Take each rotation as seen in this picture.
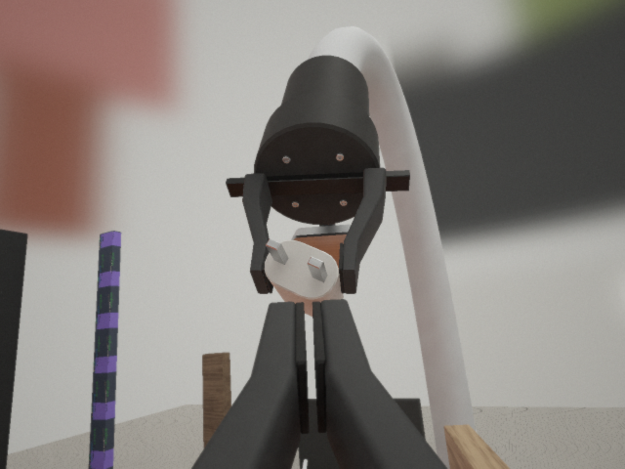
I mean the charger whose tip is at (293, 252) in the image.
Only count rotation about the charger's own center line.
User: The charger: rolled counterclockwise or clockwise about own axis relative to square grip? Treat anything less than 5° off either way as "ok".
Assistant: Clockwise
